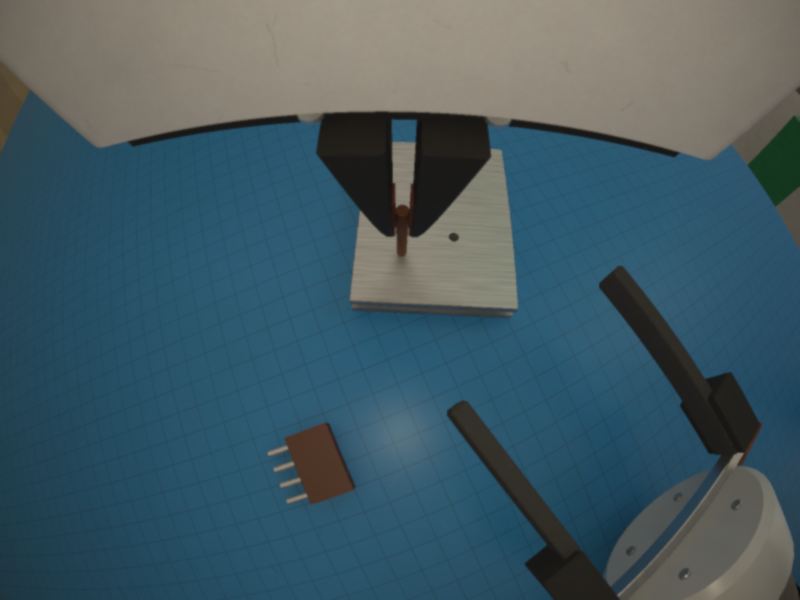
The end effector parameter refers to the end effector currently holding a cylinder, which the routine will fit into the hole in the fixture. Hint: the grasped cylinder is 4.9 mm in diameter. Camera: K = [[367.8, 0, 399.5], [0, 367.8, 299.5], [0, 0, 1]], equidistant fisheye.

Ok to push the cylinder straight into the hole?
Not yet. Swing the cylinder's top 9 deg farther from the camera, pivoting on its lower end. Shift the cylinder 24.3 mm right and 13.9 mm farther from the camera. Then push it straight in.
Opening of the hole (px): (453, 237)
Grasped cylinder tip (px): (401, 251)
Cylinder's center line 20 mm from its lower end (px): (401, 237)
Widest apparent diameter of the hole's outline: 11 px
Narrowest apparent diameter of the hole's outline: 9 px
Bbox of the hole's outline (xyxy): [448, 232, 459, 241]
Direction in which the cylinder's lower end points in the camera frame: [0.00, 0.20, 0.98]
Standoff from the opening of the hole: 1.7 mm
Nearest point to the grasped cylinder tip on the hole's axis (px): (454, 235)
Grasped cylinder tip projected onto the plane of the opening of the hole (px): (401, 253)
